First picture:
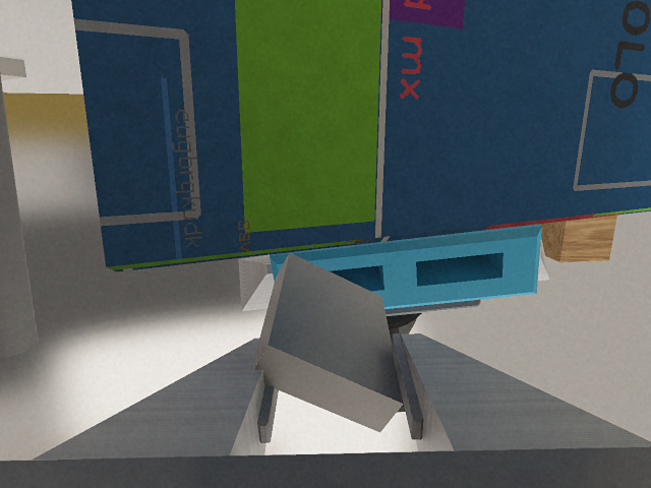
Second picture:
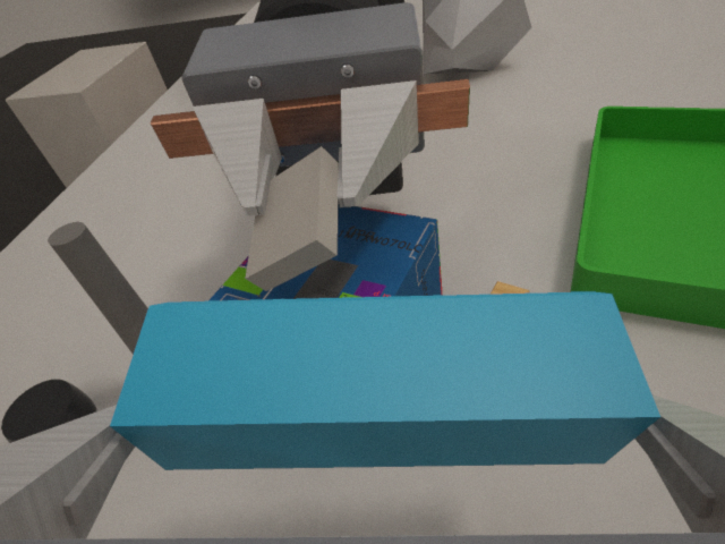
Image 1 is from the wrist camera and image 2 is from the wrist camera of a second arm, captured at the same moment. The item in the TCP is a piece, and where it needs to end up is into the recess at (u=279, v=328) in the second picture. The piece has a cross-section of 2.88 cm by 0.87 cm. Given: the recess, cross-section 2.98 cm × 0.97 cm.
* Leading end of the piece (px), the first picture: [329, 287]
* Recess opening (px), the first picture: [341, 282]
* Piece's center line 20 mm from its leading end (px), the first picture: [328, 329]
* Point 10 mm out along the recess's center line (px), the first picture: [342, 296]
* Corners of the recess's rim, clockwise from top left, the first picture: [297, 274], [382, 265], [384, 289], [301, 298]
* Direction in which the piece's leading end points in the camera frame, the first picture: [0.02, -0.40, 0.92]
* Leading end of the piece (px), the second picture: [289, 267]
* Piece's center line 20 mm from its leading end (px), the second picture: [294, 217]
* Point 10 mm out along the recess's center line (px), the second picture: [283, 293]
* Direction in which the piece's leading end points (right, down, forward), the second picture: [0.02, 0.80, -0.60]
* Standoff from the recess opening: 2.99 cm
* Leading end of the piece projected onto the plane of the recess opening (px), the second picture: [279, 358]
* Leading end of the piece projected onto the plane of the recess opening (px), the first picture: [329, 245]

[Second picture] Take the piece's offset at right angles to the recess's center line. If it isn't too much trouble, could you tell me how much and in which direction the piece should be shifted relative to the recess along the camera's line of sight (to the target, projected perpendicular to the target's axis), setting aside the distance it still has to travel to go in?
14.7 mm toward the camera

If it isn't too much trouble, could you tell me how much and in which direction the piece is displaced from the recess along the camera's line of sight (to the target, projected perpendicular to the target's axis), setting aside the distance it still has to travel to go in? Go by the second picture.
14.7 mm away from the camera

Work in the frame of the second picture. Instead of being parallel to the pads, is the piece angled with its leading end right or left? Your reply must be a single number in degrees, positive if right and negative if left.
1

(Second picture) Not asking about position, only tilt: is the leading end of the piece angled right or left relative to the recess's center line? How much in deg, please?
1° right

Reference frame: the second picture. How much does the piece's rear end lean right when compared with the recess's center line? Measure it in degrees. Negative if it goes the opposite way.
-1

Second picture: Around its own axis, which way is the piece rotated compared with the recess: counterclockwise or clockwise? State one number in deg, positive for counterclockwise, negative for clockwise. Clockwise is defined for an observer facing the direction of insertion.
-35

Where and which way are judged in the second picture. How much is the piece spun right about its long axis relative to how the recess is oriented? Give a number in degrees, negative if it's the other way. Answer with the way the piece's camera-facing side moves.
-35

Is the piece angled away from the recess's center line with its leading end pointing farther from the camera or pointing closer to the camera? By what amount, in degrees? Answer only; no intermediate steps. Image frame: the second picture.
1° farther

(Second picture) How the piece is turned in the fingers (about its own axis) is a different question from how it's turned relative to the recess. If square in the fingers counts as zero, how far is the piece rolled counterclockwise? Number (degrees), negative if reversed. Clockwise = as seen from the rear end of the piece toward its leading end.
-30

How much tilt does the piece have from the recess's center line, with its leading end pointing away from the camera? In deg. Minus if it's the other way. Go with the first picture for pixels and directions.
-1

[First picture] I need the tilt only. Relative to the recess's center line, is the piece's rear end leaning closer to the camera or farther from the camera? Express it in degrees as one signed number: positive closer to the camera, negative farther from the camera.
-1
